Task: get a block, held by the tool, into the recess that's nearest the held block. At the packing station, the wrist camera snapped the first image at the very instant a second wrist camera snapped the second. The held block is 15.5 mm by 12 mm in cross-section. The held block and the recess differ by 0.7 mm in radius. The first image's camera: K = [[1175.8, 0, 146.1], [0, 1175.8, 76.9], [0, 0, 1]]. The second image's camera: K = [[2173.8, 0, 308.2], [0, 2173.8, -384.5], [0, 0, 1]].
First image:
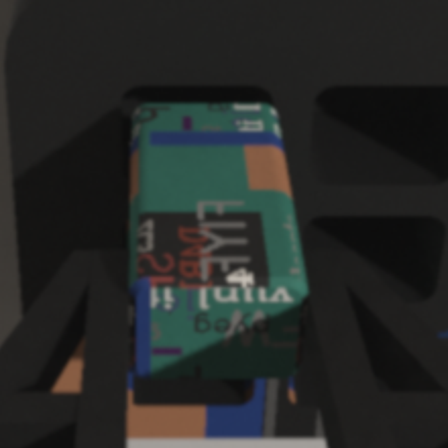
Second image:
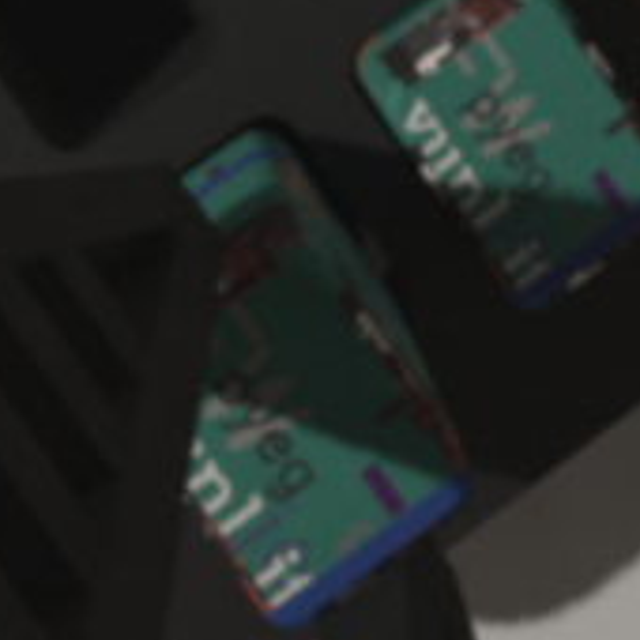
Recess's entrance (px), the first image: [196, 136]
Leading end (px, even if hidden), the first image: [203, 147]
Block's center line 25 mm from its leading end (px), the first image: [215, 302]
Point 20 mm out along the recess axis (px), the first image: [203, 251]
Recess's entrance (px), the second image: [266, 272]
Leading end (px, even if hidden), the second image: [257, 278]
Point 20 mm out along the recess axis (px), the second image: [292, 370]
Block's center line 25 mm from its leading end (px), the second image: [289, 411]
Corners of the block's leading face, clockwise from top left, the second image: [118, 235], [262, 131], [394, 320], [251, 425]
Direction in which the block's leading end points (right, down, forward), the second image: [-0.09, 0.04, 1.00]
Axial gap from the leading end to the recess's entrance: 2.7 mm
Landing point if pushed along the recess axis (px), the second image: [254, 267]
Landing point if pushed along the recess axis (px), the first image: [202, 133]
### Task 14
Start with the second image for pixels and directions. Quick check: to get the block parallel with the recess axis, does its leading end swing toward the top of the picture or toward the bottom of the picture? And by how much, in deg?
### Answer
0.0°
